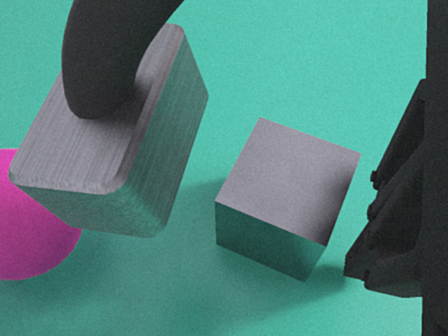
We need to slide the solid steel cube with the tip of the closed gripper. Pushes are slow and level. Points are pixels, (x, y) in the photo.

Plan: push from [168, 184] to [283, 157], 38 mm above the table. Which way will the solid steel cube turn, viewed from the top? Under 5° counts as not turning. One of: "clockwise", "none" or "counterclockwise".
clockwise
